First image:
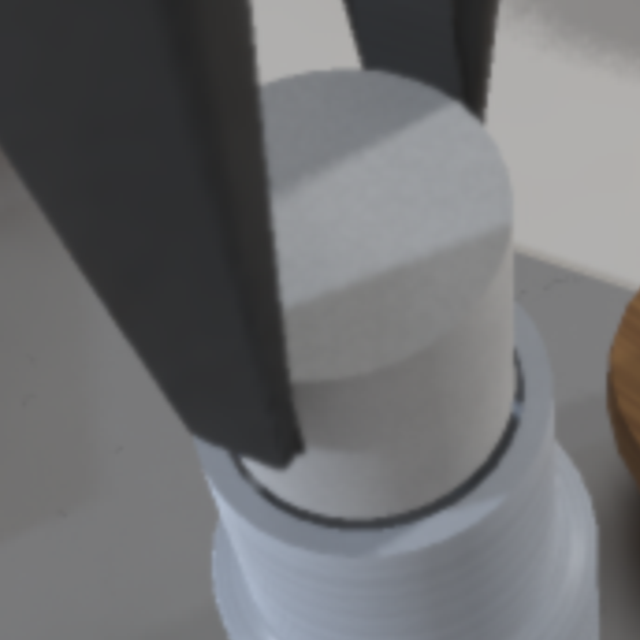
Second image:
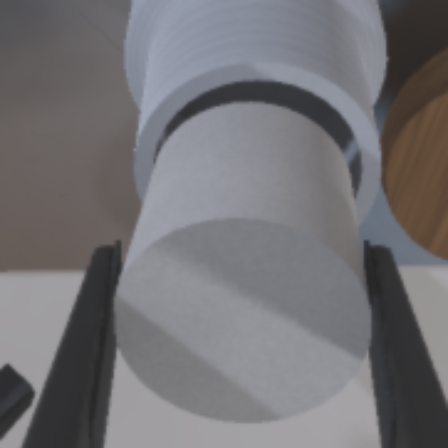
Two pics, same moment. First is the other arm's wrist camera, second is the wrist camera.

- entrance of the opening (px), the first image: [370, 394]
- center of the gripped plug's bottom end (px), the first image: [368, 386]
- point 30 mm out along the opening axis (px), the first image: [334, 221]
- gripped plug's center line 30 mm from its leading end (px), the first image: [324, 220]
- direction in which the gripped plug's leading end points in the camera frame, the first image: [0.04, 0.43, 0.90]
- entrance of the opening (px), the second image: [257, 170]
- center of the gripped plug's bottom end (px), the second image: [251, 187]
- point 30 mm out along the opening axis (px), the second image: [260, 298]
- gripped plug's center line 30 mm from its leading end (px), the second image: [241, 321]
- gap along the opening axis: 3.5 mm
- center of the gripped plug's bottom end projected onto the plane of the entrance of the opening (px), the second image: [251, 174]
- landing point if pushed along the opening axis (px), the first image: [372, 404]
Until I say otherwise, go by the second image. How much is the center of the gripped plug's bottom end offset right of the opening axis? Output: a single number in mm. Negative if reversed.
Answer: -1.0
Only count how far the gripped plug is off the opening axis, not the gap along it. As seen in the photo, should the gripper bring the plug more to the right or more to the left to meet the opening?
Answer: It should bring it more to the right.
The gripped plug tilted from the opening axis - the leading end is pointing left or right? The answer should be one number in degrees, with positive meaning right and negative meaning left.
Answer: +3
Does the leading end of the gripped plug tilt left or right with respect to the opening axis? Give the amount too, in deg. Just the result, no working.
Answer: right, 3 degrees
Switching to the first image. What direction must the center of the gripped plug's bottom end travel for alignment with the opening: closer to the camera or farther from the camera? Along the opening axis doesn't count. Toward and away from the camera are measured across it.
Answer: farther
